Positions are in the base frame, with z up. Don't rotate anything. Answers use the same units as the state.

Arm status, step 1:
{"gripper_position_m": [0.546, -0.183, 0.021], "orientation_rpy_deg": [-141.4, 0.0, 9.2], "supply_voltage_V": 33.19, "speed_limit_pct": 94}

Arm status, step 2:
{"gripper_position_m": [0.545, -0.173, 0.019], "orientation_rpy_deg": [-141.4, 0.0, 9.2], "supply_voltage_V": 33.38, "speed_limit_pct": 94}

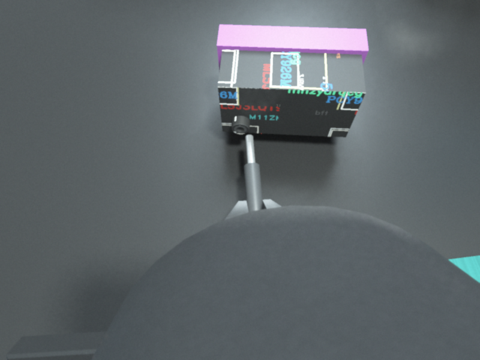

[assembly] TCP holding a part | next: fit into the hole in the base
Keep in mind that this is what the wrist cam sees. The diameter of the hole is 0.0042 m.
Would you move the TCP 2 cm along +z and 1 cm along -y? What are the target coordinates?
[0.545, -0.183, 0.039]
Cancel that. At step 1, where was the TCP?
[0.546, -0.183, 0.021]
